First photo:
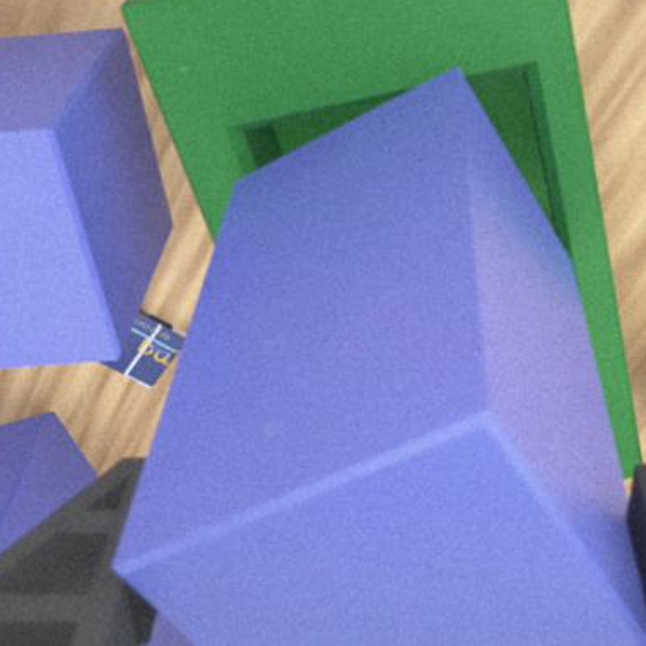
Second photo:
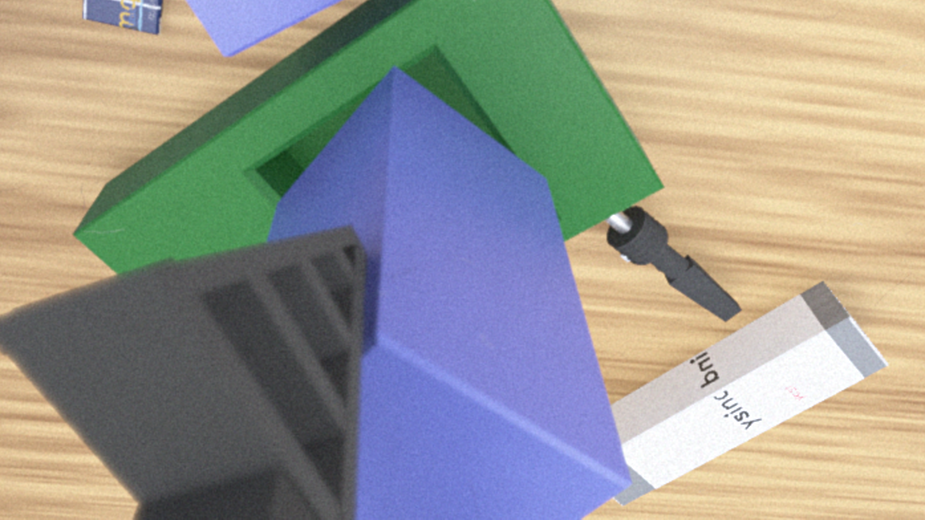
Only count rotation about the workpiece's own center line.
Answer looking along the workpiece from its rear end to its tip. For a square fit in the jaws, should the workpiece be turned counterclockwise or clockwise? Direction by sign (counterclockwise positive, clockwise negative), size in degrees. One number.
-30

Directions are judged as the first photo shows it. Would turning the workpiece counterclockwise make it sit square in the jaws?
no

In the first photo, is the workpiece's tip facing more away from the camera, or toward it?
away
